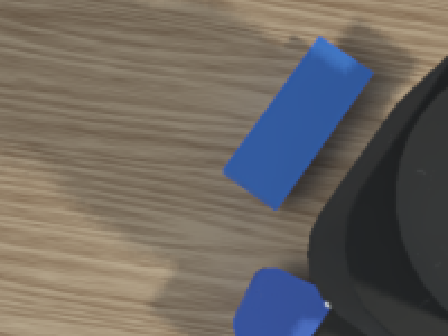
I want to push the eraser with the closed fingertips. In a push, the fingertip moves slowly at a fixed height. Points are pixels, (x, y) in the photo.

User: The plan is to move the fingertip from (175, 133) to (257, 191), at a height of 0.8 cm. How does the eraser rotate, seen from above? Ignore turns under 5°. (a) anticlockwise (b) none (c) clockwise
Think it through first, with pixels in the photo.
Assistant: In the photo, it goes mostly right.
The center of mass is at (296, 124).
The push's line passes below the center of mass.
Pushing right, below the center of mass, turns it counterclockwise.
Answer: a
